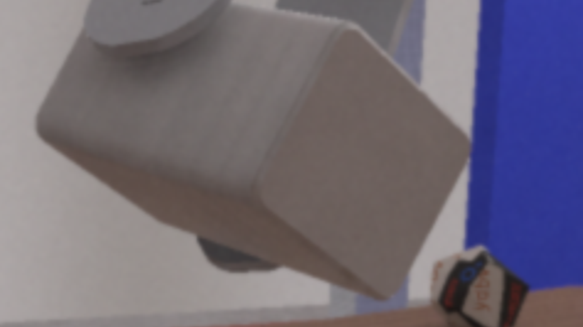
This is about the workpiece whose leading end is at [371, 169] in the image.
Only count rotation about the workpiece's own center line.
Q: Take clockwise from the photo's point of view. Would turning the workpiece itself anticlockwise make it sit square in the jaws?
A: no
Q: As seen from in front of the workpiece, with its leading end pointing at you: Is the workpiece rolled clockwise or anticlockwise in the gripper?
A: anticlockwise
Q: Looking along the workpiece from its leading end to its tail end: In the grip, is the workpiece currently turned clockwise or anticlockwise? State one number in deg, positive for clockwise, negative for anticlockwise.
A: -21
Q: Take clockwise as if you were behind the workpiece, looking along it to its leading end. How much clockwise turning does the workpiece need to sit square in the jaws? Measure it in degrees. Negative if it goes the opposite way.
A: -21
